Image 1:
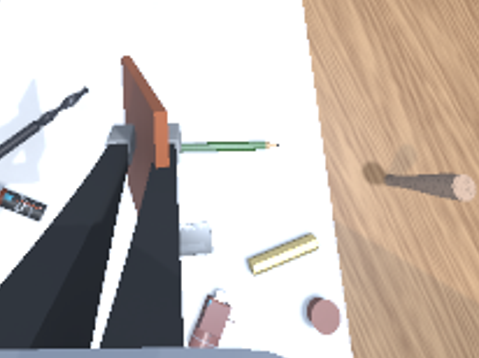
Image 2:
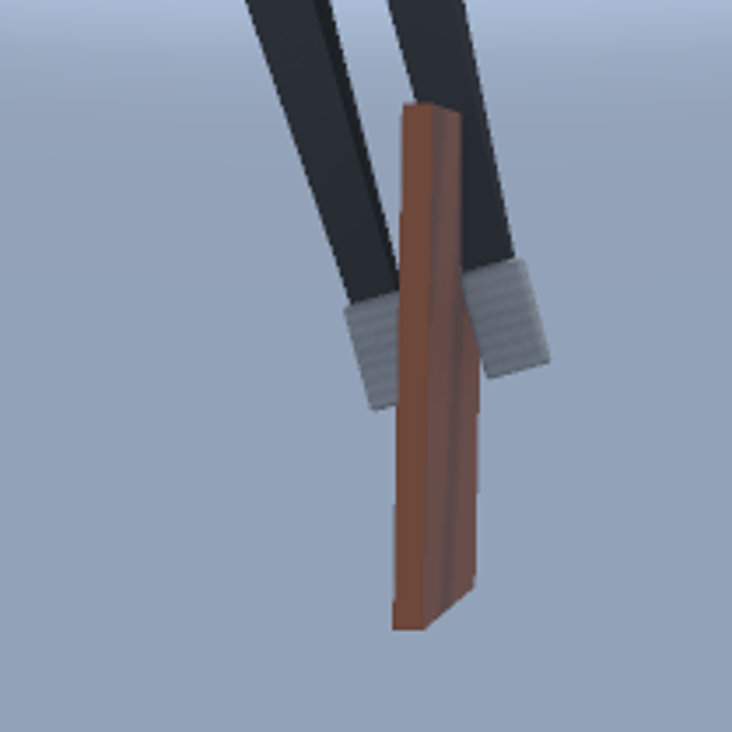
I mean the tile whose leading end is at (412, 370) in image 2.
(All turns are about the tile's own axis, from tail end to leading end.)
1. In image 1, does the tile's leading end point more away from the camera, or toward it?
Away

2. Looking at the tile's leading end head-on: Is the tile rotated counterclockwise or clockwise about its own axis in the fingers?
Clockwise
